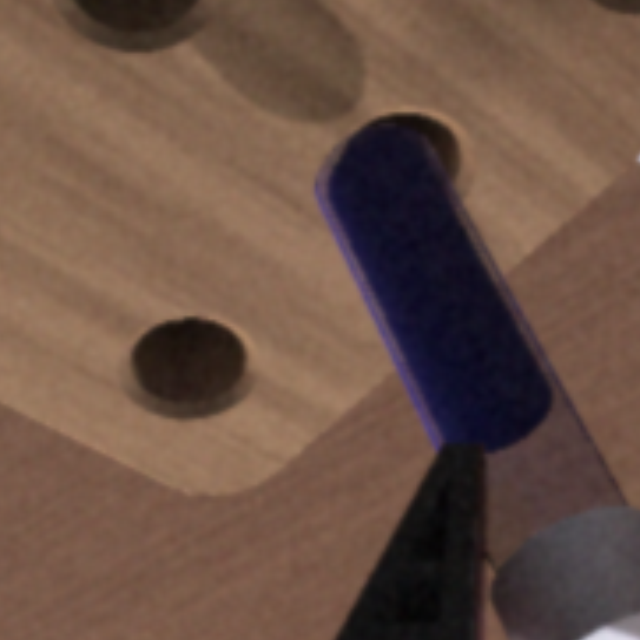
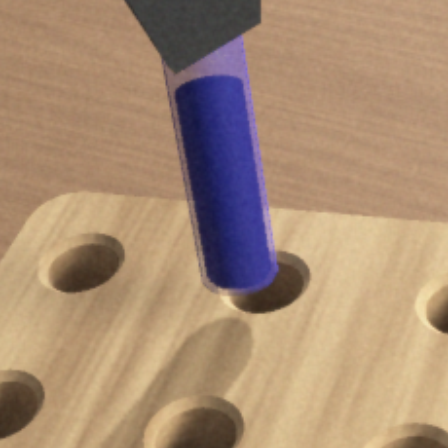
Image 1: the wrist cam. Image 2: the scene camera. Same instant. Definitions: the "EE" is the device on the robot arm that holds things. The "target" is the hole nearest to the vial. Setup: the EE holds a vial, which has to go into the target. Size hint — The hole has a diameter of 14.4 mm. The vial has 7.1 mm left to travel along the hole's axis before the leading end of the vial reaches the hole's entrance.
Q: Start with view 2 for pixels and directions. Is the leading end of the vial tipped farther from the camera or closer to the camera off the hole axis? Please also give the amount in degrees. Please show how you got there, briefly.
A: Leading end at [240, 278]
30 mm back along its center line: [214, 126]
If it were straight, that would be at [208, 147]
The difference has a component of 22.8 px farther from the camera
At about 3.46 px/mm, that's 22.8 / 3.46 = 6.6 mm
Its tail end leans asin(6.6 / 30) = 13° that way, so its leading end points closer to the camera
Answer: Closer, 13°
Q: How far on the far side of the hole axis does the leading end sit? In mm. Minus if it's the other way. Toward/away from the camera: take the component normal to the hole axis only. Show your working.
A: View 2: leading end at [240, 278], hole at [264, 281]
View 1: leading end at [372, 169], hole at [402, 171]
Let g be the gap along the axis, d the offset away from view 2's camera, and s the offset to the right in view 2
s ≈ -4.2 mm
In view 2 it looks 1.4 mm out along the axis: 0.75 g + 0.66 d + 0.01 s = 1.4
In view 1 it looks -3.2 mm across the axis (right is positive): 0.88 d - 0.48 s = -3.2
Solving: g = 7.1 mm, d = -5.9 mm
Answer: -5.9
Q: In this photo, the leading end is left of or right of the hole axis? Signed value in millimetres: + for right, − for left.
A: -4.2
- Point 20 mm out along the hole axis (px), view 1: [431, 279]
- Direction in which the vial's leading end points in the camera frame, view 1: [-0.38, -0.73, 0.56]
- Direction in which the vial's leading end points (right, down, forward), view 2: [0.13, 0.86, 0.50]
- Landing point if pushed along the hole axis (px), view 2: [247, 306]
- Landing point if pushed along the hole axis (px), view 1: [363, 133]
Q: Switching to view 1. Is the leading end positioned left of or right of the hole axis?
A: Left
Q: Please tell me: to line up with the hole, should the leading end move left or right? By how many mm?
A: Right, 3.2 mm
